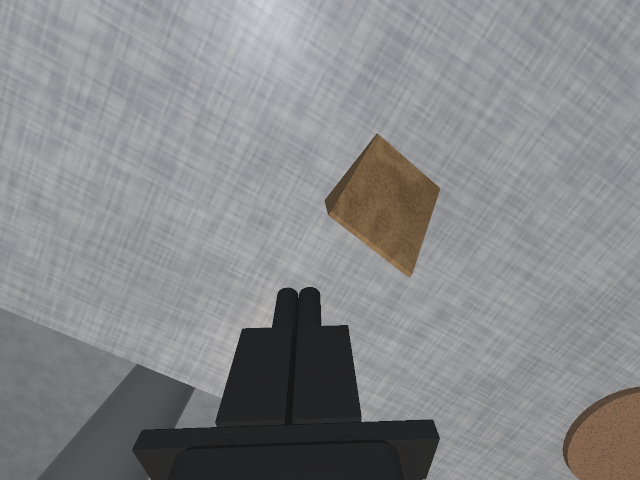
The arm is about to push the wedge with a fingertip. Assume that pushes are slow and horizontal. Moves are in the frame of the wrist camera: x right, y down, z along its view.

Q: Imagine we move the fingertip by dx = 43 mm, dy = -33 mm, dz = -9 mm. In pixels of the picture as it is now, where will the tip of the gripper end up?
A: (386, 239)

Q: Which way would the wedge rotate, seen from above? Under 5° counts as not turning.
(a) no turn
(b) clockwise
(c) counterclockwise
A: c

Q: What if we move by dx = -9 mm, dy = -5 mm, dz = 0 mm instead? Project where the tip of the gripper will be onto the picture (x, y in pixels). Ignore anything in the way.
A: (283, 294)

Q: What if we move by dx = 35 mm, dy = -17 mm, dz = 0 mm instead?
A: (366, 270)

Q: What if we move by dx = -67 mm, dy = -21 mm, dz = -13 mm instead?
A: (156, 266)
